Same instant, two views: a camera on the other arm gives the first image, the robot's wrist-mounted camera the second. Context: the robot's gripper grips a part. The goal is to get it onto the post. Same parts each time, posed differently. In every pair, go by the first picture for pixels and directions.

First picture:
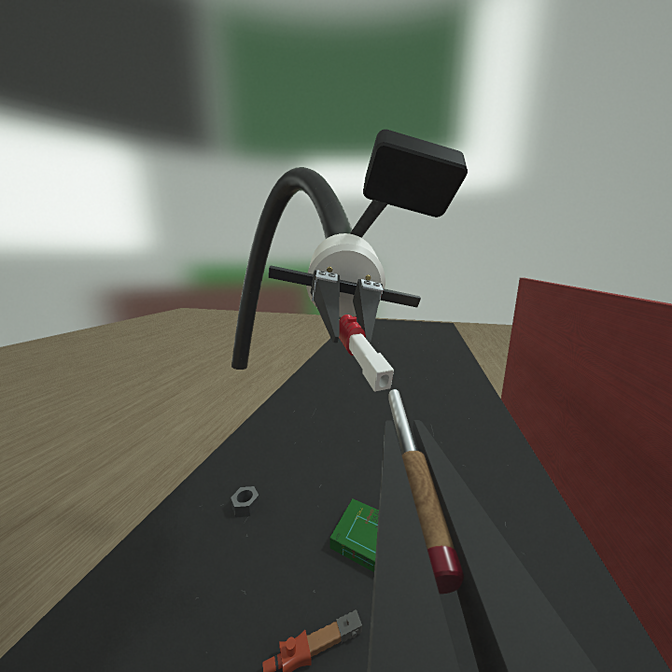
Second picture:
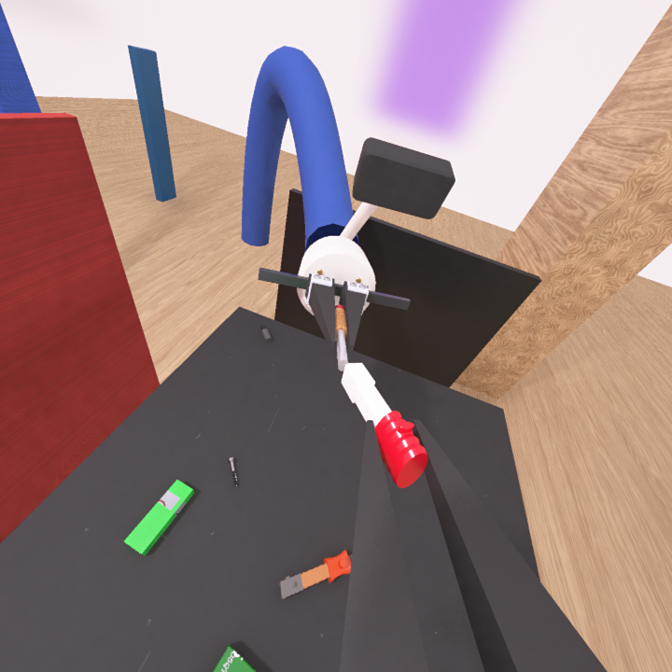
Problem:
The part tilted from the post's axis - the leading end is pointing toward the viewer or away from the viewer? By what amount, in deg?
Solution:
7° away

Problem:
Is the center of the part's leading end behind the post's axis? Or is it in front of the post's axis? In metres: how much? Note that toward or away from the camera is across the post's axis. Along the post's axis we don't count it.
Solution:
0.0029 m in front

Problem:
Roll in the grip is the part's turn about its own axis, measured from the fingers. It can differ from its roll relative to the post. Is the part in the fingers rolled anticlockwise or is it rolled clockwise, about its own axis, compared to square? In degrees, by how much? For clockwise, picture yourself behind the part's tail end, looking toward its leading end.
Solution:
10° clockwise
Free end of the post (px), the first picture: (393, 395)

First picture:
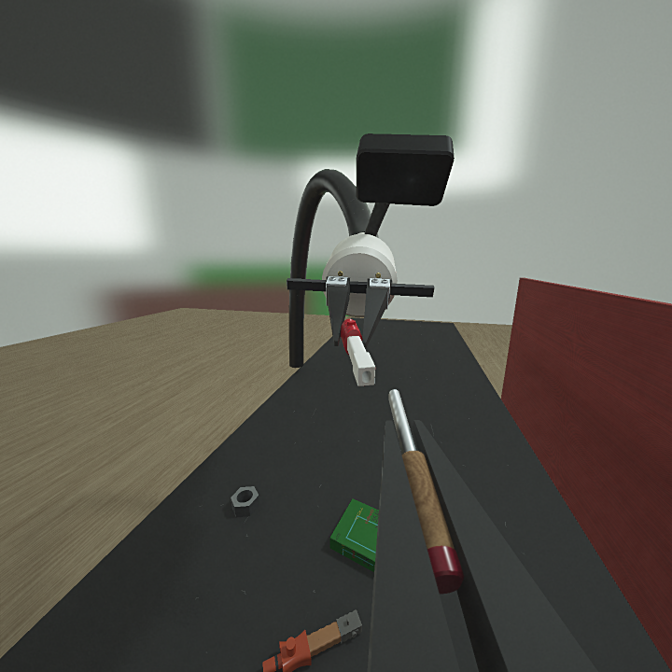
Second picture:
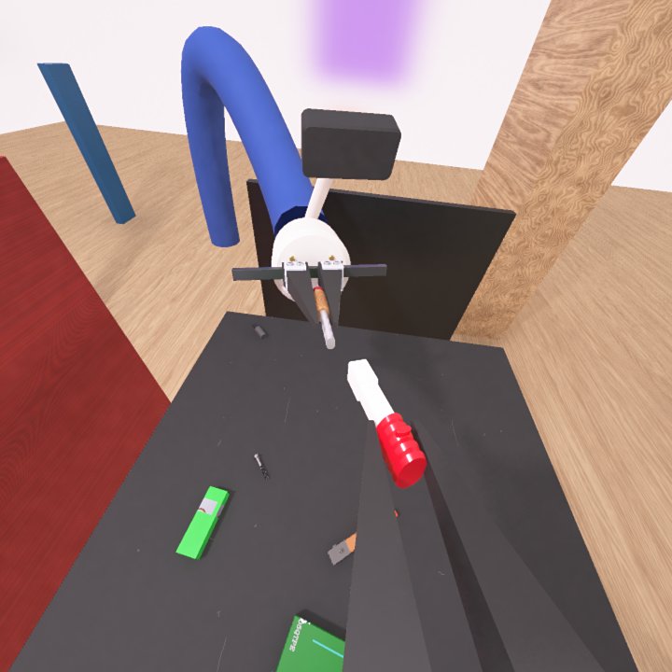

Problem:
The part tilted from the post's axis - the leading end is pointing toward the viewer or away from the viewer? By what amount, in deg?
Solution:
1° toward

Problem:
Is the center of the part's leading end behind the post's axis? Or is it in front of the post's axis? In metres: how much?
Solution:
0.0012 m behind

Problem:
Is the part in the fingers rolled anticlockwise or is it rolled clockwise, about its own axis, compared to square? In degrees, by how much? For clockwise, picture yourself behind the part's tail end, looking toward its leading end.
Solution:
1° clockwise
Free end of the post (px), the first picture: (393, 395)

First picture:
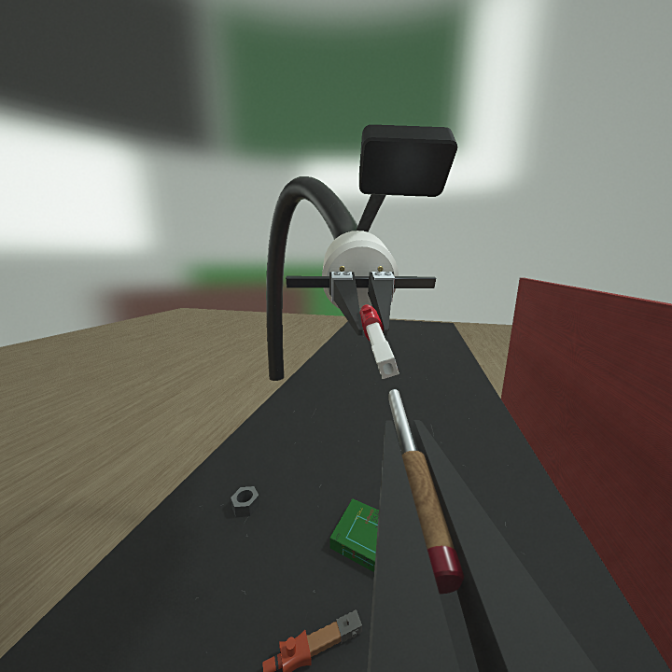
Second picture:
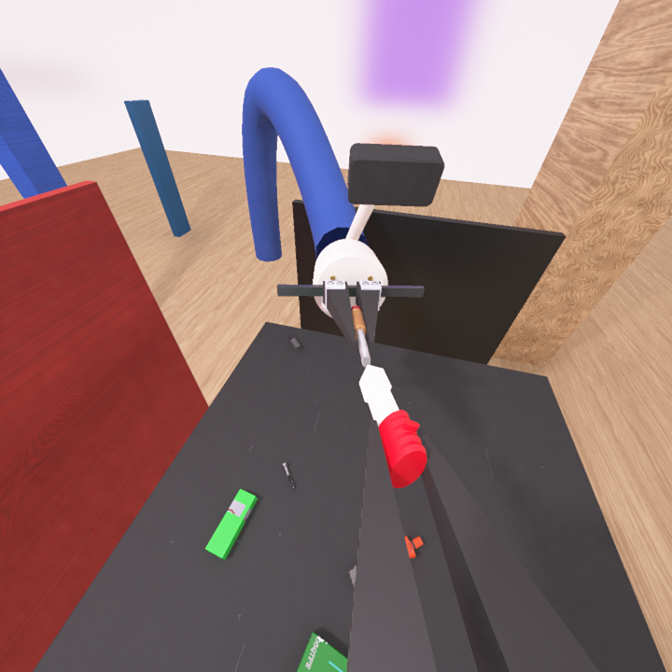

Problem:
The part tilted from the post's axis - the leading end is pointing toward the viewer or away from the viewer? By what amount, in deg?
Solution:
4° away

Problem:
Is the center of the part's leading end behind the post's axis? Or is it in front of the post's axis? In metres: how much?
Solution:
0.0028 m in front

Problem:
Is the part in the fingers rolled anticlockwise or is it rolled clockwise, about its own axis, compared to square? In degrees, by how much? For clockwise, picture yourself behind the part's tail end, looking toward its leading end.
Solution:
19° clockwise
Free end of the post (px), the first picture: (393, 395)

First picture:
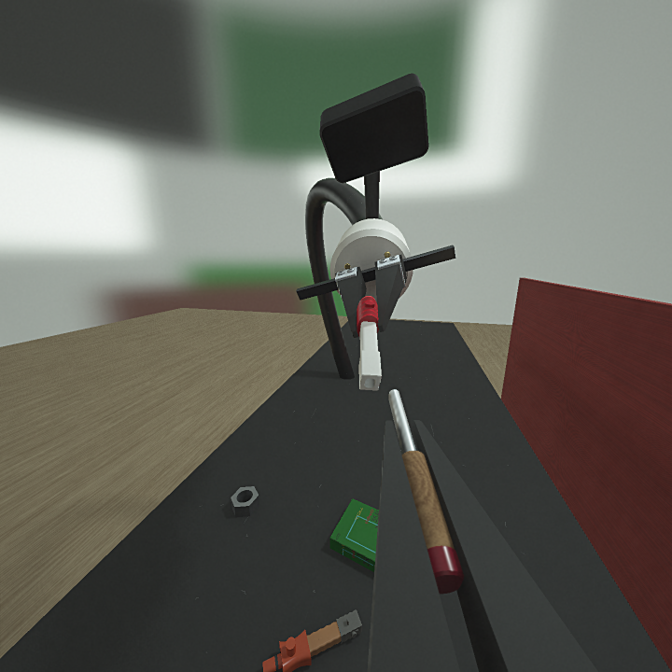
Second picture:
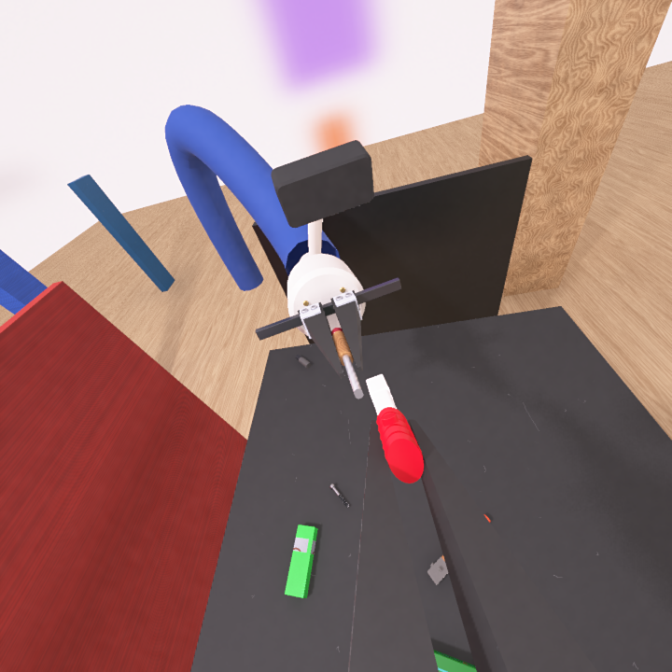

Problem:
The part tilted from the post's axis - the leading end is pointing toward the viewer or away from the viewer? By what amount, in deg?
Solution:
14° away

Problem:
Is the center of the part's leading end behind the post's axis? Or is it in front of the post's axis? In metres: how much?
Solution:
0.0065 m in front

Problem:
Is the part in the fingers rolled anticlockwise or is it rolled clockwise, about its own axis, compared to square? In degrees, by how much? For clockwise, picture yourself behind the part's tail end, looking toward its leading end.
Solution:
22° anticlockwise
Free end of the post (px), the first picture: (393, 395)
